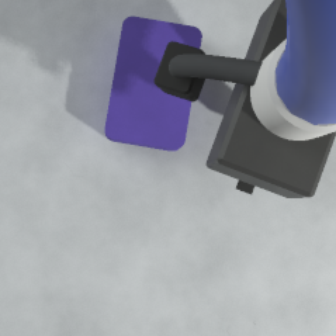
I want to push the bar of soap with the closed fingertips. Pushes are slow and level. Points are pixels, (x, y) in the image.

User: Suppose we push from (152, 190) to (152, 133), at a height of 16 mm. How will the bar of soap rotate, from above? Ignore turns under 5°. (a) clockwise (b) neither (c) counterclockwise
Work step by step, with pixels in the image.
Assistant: In the image, it goes mostly up.
The center of mass is at (152, 84).
The push's line passes through the center of mass.
Pushing up, through the center of mass, slides it with almost no turn.
Answer: b
